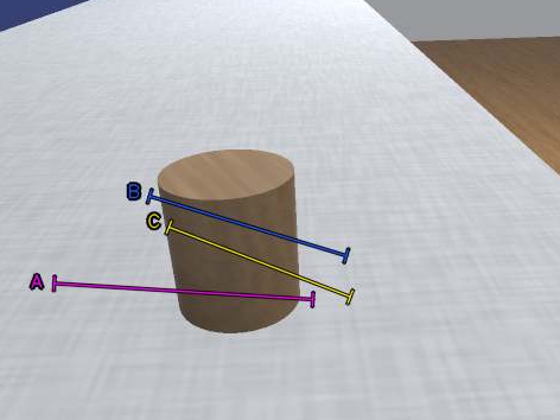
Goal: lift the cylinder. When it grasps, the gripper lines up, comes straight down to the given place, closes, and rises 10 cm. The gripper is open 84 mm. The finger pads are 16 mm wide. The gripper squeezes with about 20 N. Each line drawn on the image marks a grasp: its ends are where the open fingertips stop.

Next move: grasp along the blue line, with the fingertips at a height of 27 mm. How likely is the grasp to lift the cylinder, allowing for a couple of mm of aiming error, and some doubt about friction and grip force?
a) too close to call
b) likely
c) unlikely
b
